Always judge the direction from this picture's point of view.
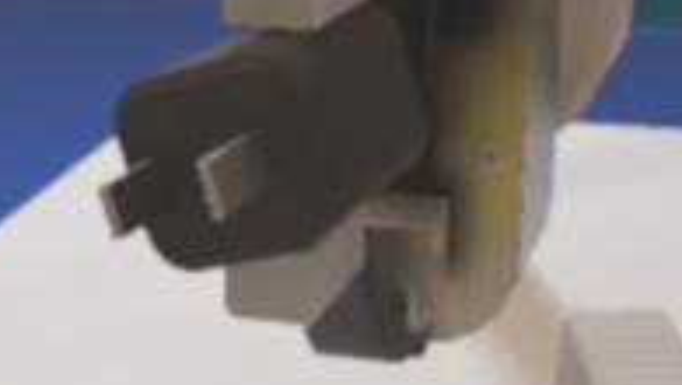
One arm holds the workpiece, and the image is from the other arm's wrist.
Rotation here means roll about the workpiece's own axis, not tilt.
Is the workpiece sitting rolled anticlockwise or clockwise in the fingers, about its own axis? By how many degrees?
18° anticlockwise
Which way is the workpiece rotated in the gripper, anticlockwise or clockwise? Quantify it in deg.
18° anticlockwise
